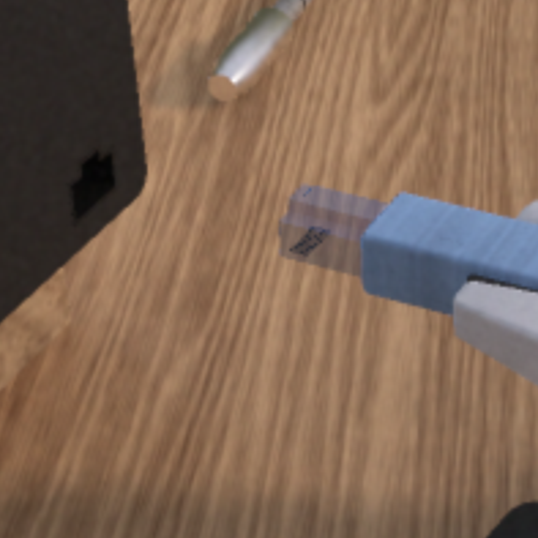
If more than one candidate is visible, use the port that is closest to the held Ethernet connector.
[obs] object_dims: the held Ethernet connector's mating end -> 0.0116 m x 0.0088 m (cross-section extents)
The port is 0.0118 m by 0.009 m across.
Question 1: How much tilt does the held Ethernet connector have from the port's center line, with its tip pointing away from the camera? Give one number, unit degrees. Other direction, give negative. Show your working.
Tip at (296, 220)
30 mm back along its center line: (469, 263)
If it were straight, that would be at (469, 260)
The difference has a component of 0.0 px towards the camera
At about 2.23 px/mm, that's 0.0 / 2.23 = 0.0 mm
Its rear end leans asin(0.0 / 30) = 0° that way
So: 0
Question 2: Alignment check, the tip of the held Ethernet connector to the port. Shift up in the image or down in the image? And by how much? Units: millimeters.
Down, 2.1 mm
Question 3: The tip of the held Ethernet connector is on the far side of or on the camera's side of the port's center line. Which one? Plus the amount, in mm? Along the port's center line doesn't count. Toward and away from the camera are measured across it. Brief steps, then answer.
Tip at (296, 220), port at (93, 186)
Gap along the axis ≈ 39.8 mm
Pushed straight in, it lands at (82, 170)
Its miss has a component of 14.0 px towards the camera
Scale that way ≈ 3.2 px/mm
Offset = 14.0 / 3.2 = 4.4 mm
So: Camera's side, 4.4 mm
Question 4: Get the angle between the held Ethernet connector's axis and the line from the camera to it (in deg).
65 deg
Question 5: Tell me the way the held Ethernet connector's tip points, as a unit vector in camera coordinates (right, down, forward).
[-0.92, -0.21, 0.32]
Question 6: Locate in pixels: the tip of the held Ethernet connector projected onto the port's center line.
(304, 235)
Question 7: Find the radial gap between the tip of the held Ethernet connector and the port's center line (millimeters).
4.8 mm
